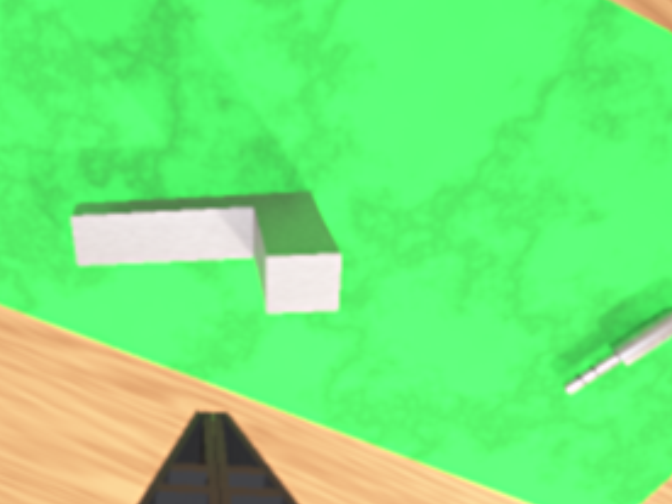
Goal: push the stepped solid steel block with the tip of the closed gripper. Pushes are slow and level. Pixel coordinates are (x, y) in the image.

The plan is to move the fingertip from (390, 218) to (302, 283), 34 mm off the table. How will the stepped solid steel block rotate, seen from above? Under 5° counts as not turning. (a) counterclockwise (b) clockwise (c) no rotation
b
